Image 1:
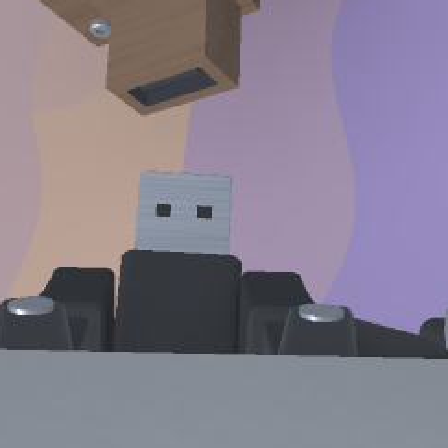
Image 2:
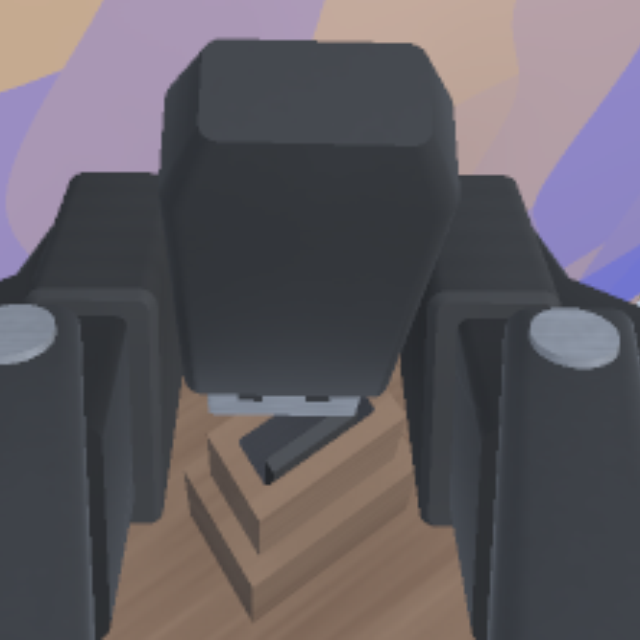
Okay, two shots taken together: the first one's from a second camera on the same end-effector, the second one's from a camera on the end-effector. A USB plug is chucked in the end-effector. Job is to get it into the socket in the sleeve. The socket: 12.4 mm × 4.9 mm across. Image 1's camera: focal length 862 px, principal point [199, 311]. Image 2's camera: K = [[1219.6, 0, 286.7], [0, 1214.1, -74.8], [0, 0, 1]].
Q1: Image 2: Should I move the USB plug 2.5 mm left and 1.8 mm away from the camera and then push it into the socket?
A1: No. That move goes the wrong way. Swing the USB plug's rear end 4.7 degrees away from the camera, pivoting on its leading end. Turn it 34.3 degrees counterclockwise, as seen from its rear end. Shift the USB plug 2.5 mm right and 1.8 mm away from the camera. Then guide it straight in.

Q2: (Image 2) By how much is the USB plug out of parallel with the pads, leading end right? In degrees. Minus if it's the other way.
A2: -2.0
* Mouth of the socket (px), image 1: [171, 87]
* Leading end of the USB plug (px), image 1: [186, 181]
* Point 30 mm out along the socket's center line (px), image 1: [161, 293]
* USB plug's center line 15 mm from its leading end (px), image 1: [179, 285]
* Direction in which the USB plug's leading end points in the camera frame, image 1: [0.05, -0.93, 0.36]
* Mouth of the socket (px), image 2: [307, 425]
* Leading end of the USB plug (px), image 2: [282, 387]
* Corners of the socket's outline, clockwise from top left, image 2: [236, 440], [346, 366], [376, 410], [265, 487]
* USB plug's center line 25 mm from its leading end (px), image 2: [293, 289]
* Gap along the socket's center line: 14.8 mm
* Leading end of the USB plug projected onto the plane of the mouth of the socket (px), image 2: [279, 442]
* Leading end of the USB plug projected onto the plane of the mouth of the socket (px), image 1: [190, 82]
